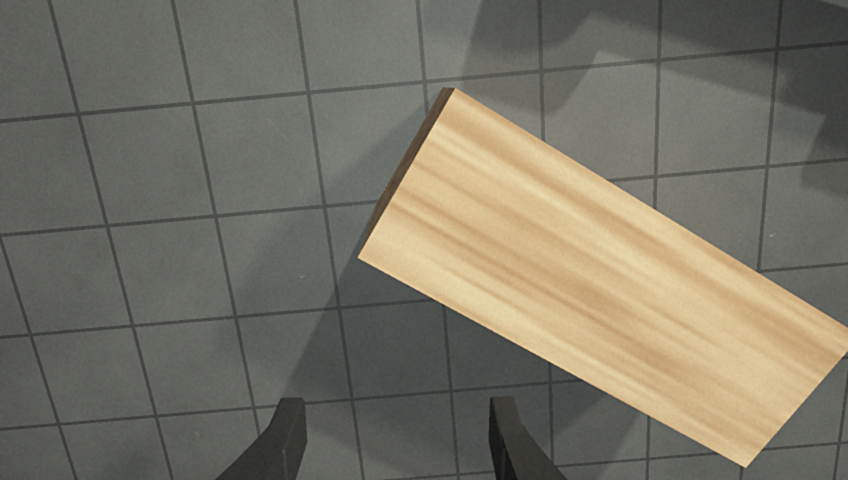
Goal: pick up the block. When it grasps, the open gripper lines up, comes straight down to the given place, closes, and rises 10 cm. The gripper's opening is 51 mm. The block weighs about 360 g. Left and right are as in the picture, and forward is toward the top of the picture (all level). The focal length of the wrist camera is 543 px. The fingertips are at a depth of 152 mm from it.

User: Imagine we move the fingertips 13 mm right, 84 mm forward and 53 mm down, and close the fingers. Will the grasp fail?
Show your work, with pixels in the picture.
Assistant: Open fingertips: [363, 103] and [517, 103]
Their height above the table: 40 mm
Way in: a finger hits the block at [541, 141].
Answer: Yes

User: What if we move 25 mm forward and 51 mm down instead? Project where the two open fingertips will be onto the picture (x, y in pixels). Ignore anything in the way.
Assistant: [330, 274] and [473, 274]

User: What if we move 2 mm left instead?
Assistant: [297, 421] and [480, 419]

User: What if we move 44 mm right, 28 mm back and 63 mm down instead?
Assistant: [448, 387] and [574, 387]
